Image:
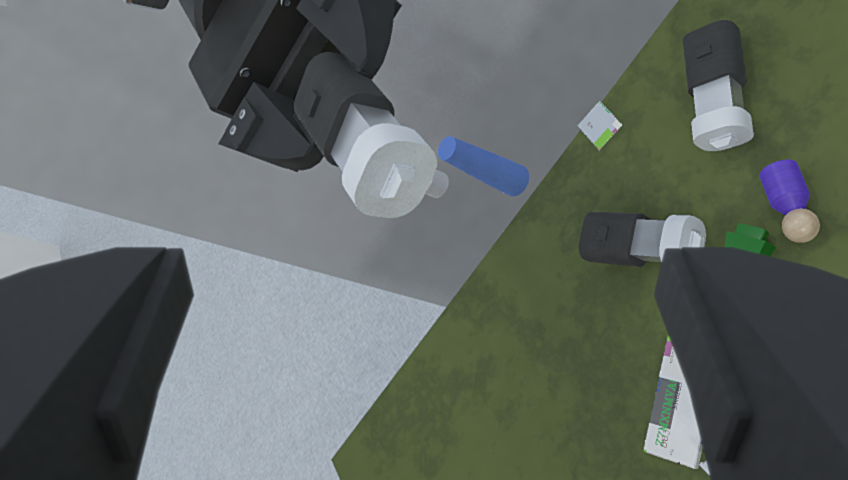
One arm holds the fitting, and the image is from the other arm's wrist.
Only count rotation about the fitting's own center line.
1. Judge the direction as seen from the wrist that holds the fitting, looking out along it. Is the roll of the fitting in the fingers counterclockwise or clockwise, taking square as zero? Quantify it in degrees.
12° clockwise

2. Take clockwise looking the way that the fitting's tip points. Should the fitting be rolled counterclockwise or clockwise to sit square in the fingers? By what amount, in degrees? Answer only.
12° counterclockwise

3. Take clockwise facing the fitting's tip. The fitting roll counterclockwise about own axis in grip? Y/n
Yes

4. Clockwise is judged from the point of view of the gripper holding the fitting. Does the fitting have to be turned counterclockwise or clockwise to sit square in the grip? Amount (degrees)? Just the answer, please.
12° counterclockwise
